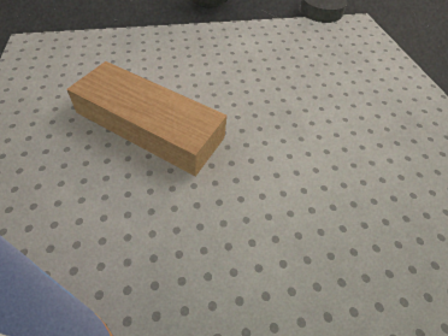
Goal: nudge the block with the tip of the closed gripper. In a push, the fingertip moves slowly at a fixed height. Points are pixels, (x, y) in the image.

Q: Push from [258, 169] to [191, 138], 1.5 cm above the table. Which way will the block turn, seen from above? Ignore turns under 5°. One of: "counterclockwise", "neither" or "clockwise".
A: neither
